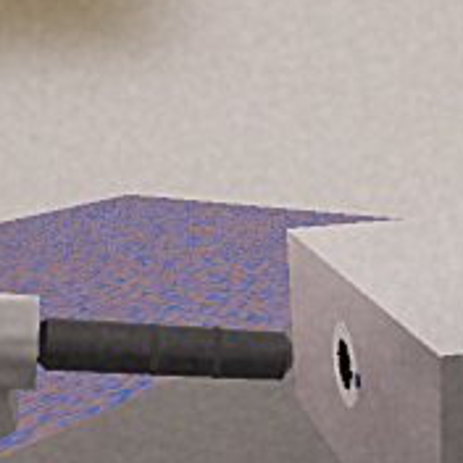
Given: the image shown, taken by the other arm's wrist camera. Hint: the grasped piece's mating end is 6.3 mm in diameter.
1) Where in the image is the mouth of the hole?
[344, 364]

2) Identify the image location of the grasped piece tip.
[288, 356]

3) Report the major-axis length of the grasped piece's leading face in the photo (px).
35

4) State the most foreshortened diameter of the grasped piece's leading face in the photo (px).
9

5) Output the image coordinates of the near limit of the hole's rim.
[351, 364]

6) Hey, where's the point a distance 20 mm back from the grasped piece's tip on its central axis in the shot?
[126, 347]

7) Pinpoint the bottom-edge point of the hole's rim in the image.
[348, 390]

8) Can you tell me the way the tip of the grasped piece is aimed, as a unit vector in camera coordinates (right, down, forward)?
[0.93, 0.05, 0.36]

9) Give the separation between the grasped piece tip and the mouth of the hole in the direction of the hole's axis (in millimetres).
8.2

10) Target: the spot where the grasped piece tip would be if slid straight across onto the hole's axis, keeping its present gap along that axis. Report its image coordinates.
[284, 372]

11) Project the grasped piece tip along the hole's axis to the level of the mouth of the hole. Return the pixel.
[350, 348]

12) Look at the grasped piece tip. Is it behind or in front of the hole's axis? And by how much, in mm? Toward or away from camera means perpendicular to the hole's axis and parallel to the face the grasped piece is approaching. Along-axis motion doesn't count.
3.9 mm in front

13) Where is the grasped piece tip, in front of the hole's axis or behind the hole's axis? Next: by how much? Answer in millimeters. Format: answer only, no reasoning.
3.9 mm in front
